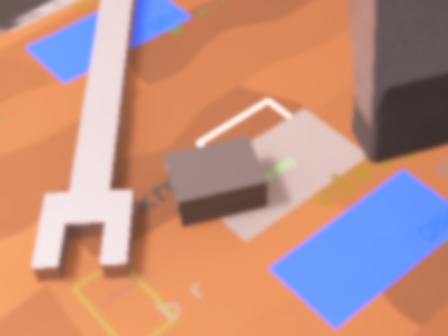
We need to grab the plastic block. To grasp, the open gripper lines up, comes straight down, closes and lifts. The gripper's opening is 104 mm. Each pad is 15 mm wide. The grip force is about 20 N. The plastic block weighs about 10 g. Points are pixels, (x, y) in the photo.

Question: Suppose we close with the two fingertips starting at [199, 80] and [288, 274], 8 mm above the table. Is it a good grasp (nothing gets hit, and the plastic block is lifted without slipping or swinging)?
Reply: Yes.
